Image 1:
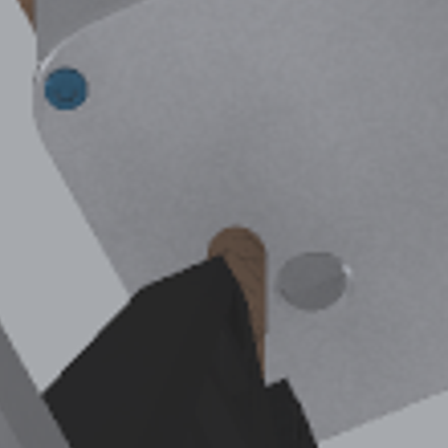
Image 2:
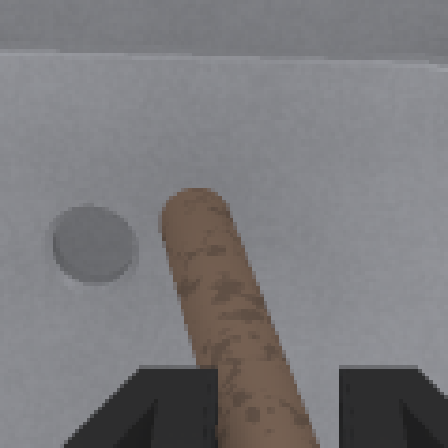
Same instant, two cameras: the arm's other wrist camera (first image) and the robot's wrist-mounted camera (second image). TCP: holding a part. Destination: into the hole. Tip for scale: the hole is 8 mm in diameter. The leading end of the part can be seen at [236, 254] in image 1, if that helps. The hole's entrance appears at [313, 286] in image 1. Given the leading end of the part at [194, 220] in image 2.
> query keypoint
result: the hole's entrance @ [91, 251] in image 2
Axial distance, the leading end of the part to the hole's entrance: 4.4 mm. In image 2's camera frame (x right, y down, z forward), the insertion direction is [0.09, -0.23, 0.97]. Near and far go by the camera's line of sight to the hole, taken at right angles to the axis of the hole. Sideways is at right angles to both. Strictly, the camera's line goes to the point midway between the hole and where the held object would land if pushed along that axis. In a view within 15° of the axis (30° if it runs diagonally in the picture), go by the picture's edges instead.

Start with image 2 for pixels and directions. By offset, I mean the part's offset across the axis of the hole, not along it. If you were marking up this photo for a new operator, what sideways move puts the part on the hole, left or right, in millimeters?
Left, 8.1 mm

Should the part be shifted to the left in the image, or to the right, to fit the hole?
It should be shifted to the left.

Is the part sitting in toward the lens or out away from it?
in

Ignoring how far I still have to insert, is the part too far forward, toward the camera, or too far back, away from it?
It's too far forward.

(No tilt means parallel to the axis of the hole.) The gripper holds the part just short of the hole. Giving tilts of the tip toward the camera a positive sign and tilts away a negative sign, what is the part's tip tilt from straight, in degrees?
-6°

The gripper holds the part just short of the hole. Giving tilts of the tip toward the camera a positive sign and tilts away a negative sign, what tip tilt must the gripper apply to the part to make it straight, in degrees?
+6°

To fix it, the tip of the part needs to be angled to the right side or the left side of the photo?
It needs to be angled to the right side.
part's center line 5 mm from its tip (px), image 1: [235, 269]
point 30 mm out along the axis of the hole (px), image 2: [15, 422]
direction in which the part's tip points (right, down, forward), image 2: [-0.19, -0.22, 0.96]
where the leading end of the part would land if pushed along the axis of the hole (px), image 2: [201, 200]
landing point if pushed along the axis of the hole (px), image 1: [232, 233]
